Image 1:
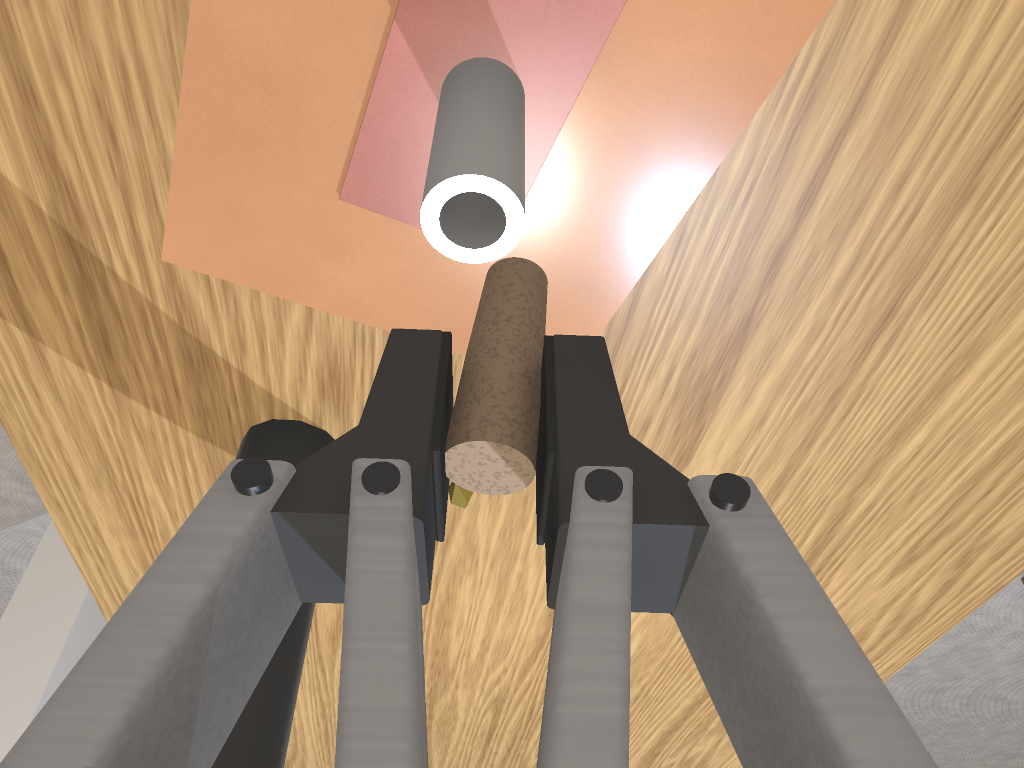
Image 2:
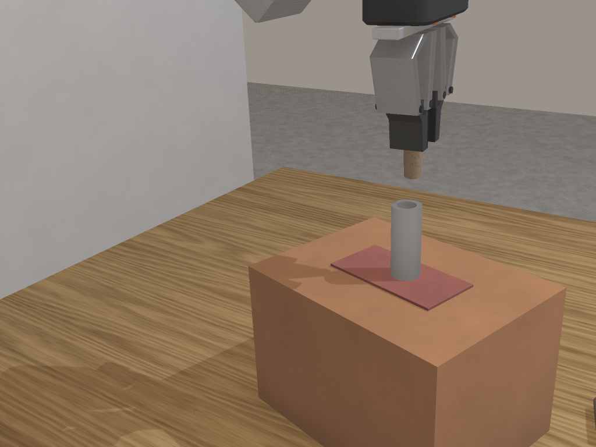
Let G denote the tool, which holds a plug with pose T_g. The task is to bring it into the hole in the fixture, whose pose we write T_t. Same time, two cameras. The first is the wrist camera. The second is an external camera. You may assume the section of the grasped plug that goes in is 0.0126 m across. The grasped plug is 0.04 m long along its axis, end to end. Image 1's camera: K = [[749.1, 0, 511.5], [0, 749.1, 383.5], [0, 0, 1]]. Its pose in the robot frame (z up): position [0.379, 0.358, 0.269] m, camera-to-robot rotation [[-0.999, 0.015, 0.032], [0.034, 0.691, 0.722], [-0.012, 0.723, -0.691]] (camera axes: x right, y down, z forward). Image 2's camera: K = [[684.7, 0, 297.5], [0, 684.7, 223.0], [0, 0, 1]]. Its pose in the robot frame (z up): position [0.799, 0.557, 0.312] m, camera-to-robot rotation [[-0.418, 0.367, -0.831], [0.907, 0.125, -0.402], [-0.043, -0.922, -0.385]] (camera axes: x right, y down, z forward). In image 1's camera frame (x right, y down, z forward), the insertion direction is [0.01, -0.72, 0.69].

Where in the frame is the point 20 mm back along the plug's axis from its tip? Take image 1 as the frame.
(504, 364)
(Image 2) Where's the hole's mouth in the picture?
(406, 204)
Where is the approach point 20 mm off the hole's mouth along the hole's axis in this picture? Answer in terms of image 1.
(467, 287)
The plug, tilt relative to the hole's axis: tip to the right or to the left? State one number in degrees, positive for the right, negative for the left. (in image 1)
+5
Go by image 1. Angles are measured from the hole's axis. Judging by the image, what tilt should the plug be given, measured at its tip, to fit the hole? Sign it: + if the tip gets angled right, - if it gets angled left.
-5°
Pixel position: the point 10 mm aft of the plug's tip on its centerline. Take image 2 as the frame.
(412, 161)
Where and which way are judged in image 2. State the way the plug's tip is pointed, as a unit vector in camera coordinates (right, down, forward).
[0.04, 0.88, 0.48]
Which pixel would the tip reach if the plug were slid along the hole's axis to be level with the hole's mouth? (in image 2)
(411, 200)
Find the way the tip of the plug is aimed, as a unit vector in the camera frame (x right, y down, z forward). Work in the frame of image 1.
[0.11, -0.75, 0.65]
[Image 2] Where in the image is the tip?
(412, 175)
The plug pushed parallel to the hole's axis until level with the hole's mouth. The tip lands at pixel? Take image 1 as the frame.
(517, 224)
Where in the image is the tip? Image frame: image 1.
(516, 281)
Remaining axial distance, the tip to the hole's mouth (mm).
17.6 mm
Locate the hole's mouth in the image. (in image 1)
(472, 221)
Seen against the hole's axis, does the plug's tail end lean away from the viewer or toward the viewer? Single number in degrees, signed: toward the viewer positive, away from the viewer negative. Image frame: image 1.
-3
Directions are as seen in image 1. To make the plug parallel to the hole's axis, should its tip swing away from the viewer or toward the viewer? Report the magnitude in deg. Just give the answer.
3° away
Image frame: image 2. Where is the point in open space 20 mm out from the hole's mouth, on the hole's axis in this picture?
(407, 176)
